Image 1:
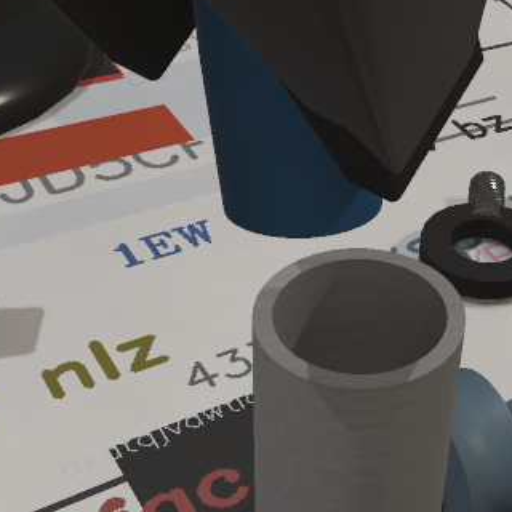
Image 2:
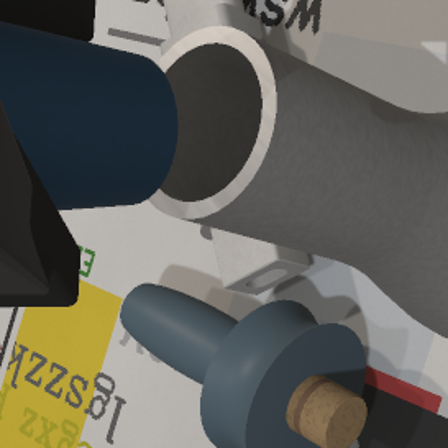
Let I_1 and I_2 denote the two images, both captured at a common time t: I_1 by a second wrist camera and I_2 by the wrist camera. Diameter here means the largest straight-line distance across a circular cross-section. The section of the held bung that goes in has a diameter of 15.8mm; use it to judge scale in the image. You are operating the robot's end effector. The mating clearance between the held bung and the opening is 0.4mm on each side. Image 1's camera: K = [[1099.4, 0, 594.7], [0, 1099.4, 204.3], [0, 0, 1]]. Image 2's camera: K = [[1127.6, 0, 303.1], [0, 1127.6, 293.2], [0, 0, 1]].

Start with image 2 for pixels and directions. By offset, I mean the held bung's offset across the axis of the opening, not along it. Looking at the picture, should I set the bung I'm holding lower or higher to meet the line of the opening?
higher
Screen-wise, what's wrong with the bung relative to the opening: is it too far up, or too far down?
It's too far down on the screen.
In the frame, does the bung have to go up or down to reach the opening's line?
It has to go up in the frame.
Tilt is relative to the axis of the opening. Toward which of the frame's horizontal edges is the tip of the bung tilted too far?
Toward the top edge
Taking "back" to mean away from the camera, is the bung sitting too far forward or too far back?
too far forward
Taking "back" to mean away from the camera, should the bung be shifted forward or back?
back
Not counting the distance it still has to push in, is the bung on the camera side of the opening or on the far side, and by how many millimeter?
On the camera side, 5 mm.
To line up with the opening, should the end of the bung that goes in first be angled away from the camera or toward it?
away
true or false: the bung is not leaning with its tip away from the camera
true
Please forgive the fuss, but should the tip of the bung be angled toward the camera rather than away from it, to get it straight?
No
